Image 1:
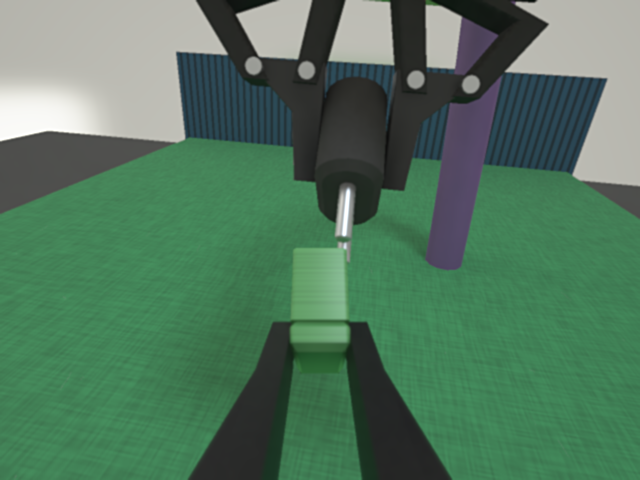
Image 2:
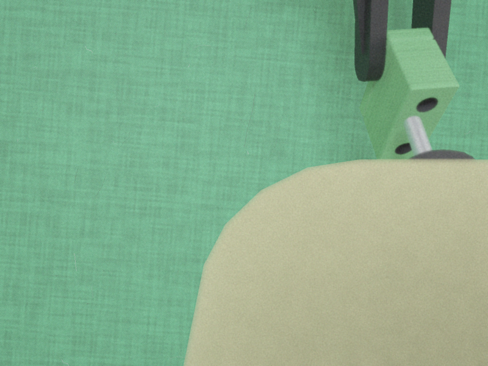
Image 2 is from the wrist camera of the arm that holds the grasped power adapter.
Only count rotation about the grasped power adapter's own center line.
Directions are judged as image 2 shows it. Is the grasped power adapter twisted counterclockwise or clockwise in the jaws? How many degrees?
clockwise, 3°

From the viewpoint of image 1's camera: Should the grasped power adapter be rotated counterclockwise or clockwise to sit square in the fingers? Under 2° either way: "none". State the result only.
clockwise

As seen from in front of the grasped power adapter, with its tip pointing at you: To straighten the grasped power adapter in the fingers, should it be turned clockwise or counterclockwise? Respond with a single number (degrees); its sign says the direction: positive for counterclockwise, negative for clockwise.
-3
